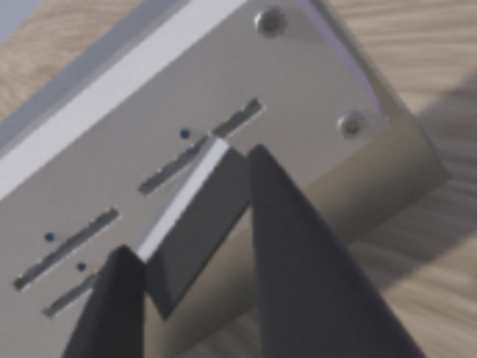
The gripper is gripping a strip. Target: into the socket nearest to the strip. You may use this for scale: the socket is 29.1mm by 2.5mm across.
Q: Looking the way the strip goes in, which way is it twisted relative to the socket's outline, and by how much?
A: Counterclockwise, 12°
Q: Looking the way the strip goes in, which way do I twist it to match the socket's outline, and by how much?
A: Clockwise, 12°
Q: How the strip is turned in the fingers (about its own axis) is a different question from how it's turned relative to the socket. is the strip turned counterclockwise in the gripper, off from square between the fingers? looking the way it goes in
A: yes
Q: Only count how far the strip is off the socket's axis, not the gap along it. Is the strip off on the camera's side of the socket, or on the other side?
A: the other side
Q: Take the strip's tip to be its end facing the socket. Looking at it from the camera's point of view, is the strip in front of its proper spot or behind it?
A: behind
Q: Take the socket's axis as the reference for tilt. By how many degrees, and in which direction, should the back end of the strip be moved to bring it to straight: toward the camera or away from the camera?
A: 12°, away from the camera
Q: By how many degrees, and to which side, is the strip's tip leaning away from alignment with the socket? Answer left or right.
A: 16 degrees, left
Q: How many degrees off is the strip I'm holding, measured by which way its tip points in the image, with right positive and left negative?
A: -16°
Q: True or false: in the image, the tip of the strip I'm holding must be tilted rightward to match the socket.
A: True
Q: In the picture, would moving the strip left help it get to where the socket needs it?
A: No
